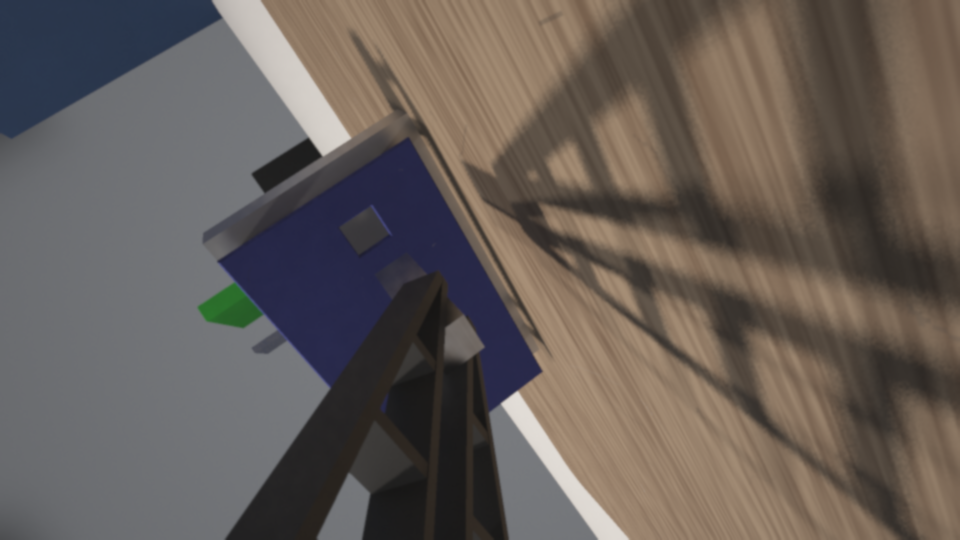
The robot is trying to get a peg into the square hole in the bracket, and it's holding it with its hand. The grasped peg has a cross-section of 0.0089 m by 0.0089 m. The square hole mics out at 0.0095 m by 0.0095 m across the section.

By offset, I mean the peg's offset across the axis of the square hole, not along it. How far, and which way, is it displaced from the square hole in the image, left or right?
3.9 mm right

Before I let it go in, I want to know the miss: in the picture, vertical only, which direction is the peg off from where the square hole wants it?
Down

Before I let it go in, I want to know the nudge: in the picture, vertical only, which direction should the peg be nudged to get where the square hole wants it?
Up

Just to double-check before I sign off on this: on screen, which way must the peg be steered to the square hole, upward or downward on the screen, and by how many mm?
Upward, 7.0 mm
